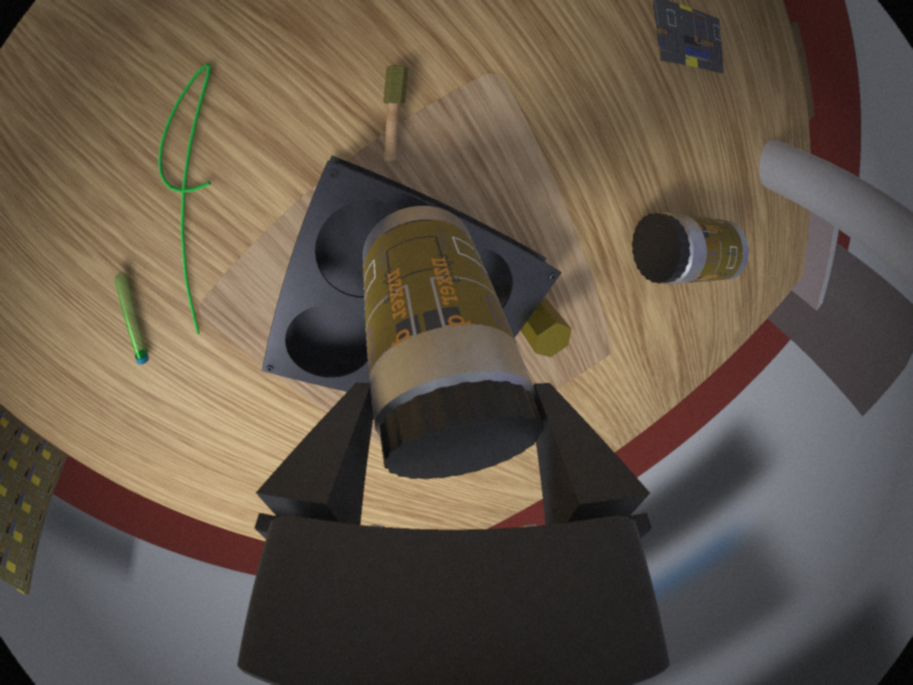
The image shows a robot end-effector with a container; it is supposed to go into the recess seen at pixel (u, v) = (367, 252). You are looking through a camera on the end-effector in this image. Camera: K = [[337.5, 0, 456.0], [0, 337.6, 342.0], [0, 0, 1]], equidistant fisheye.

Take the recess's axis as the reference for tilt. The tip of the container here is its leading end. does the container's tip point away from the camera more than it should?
no
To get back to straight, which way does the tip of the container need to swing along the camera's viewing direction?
Away from the camera
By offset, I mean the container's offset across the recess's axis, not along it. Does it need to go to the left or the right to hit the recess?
left
